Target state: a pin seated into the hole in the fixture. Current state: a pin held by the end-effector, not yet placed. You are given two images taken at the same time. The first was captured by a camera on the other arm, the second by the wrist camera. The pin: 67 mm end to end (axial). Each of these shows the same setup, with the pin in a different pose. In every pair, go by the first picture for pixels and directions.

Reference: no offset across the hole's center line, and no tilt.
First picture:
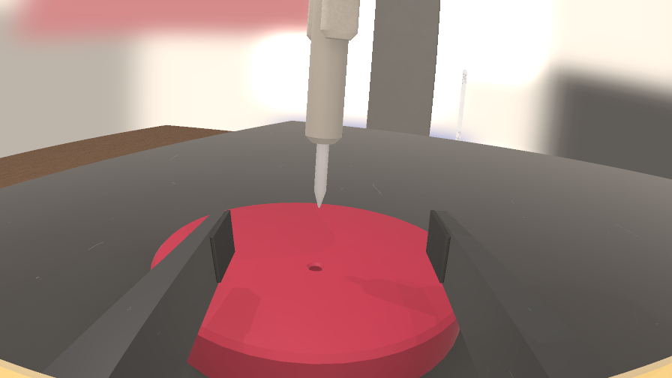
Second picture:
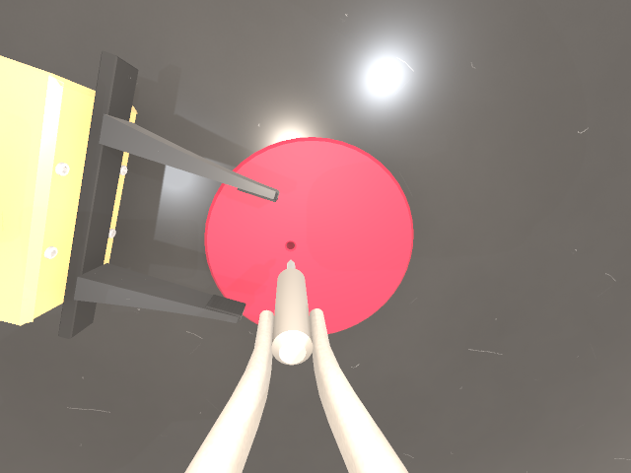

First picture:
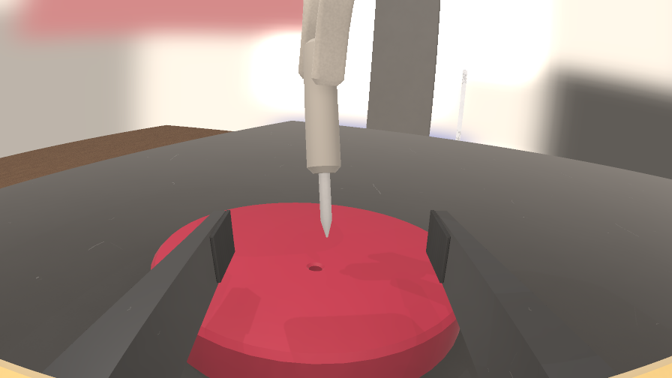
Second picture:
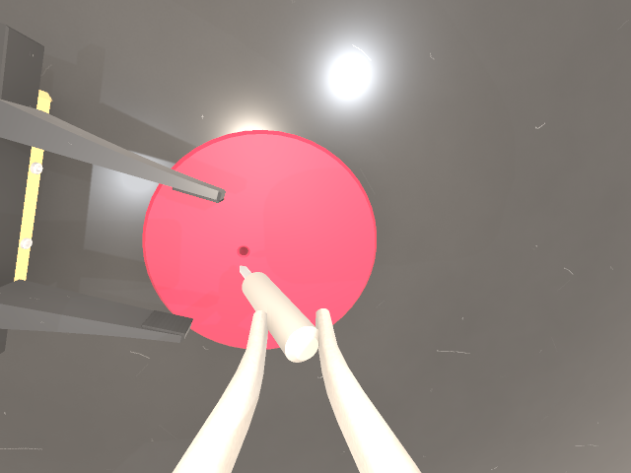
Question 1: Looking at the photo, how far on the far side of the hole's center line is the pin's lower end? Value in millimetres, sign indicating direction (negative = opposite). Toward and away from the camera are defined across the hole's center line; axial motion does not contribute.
0.0

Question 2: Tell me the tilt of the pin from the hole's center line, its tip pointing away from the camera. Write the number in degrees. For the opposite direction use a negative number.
-17.4

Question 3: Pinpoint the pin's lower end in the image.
x=327, y=237

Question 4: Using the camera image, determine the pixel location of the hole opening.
x=315, y=266

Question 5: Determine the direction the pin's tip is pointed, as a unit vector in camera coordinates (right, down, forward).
[0.04, 1.00, -0.02]

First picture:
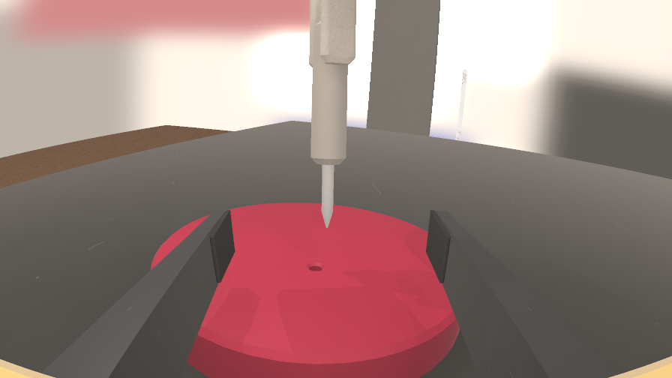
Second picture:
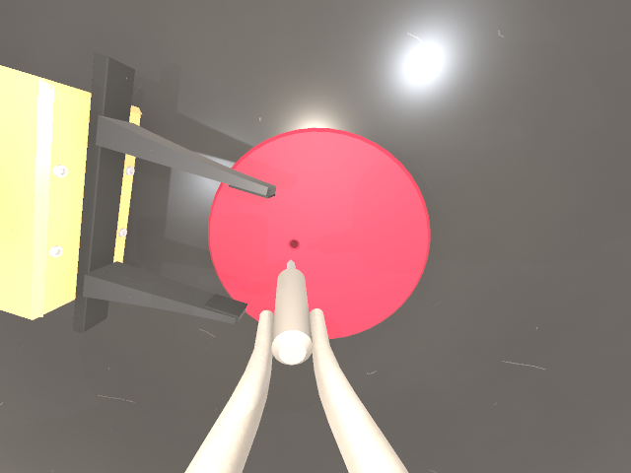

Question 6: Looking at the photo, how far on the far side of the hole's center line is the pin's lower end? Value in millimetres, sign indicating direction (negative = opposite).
+0.9

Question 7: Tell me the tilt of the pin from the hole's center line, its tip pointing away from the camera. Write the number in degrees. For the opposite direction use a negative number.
-7.2

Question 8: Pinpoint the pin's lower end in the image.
x=326, y=227

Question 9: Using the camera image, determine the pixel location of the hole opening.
x=315, y=266

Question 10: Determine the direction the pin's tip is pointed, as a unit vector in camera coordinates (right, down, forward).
[-0.02, 0.99, 0.16]

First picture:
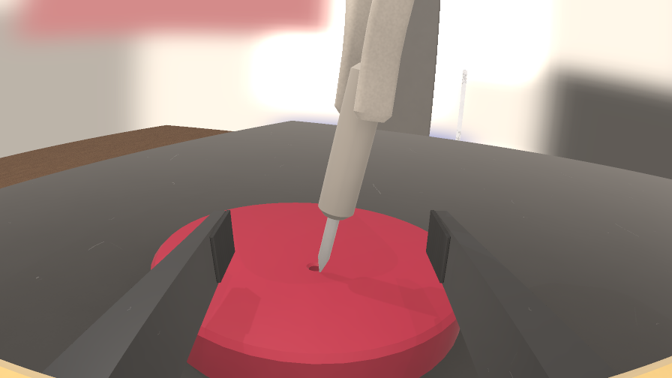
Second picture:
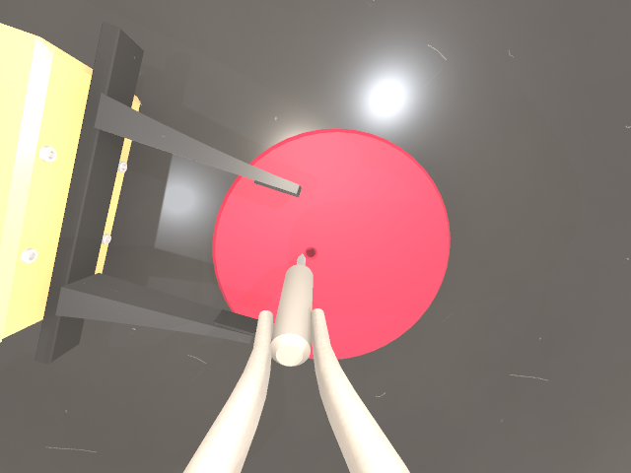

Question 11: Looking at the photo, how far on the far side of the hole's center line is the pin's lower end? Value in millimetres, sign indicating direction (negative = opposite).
-3.9

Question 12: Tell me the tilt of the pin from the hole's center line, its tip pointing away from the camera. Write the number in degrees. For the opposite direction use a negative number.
+2.7

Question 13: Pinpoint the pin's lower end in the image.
x=320, y=271

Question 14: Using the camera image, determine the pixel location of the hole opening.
x=315, y=266

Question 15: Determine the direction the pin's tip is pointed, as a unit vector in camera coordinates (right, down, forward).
[-0.23, 0.92, 0.32]
